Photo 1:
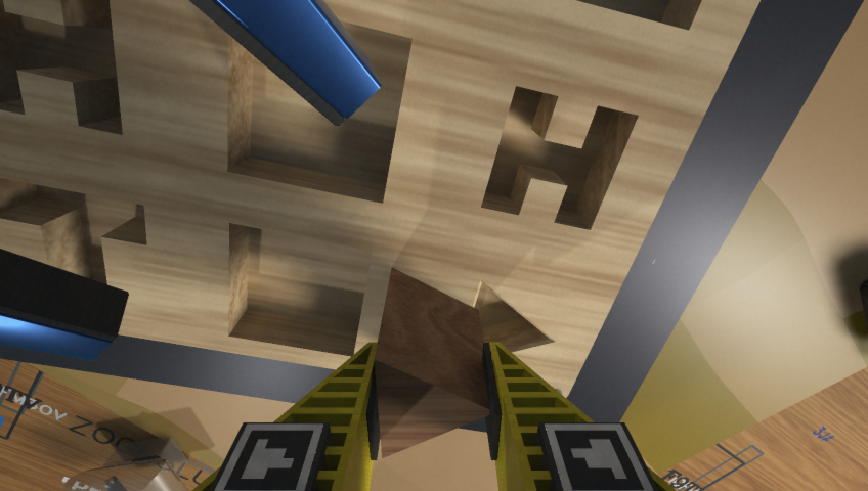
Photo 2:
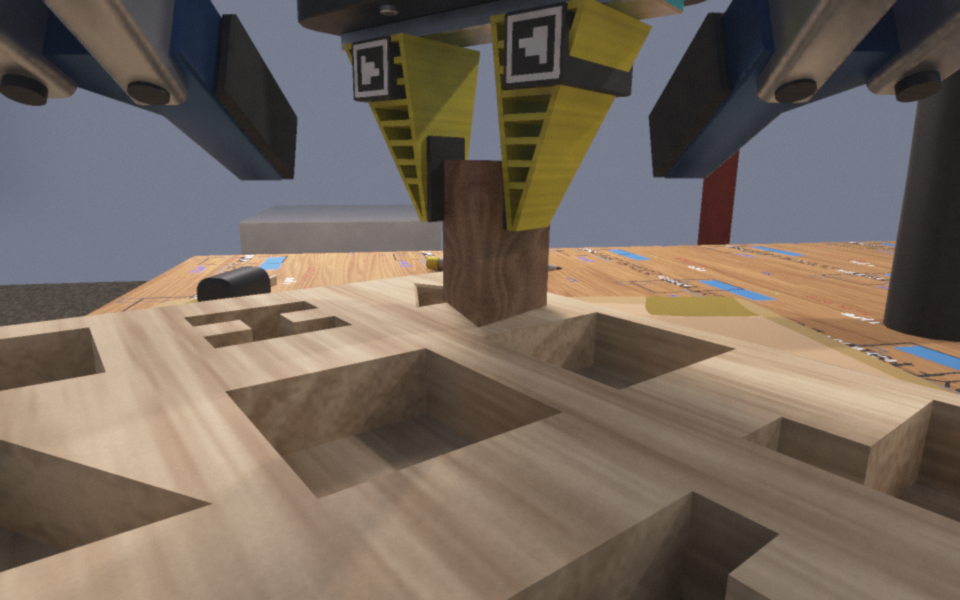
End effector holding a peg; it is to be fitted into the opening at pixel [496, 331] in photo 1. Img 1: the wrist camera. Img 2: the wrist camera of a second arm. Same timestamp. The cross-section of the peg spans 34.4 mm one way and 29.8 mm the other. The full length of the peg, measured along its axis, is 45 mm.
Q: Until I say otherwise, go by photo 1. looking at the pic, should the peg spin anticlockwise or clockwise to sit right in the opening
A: clockwise
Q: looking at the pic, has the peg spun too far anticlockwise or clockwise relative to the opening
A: anticlockwise
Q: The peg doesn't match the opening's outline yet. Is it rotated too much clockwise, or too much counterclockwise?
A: It's rotated too much counterclockwise.
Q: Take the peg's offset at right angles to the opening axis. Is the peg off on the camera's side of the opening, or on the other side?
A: the camera's side
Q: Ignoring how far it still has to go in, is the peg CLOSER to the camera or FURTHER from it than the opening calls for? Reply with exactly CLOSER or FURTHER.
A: CLOSER
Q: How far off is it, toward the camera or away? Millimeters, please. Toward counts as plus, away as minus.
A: +12 mm
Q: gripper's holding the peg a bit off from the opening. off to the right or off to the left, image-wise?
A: to the left
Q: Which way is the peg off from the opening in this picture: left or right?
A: left
